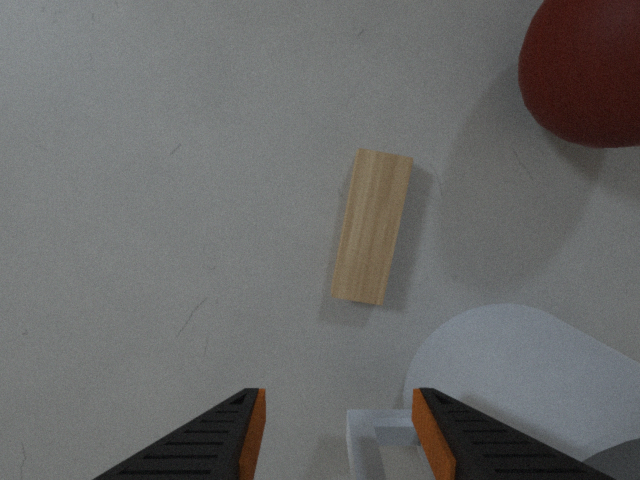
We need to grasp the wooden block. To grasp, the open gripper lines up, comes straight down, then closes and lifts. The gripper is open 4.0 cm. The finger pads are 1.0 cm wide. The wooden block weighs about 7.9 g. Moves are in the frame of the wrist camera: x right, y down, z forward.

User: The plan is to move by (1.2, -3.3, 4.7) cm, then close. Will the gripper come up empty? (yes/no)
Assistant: no

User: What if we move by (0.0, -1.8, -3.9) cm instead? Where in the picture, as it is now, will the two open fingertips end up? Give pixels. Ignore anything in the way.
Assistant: (228, 405) and (474, 405)

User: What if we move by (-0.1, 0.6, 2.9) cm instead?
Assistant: (274, 382) and (386, 382)
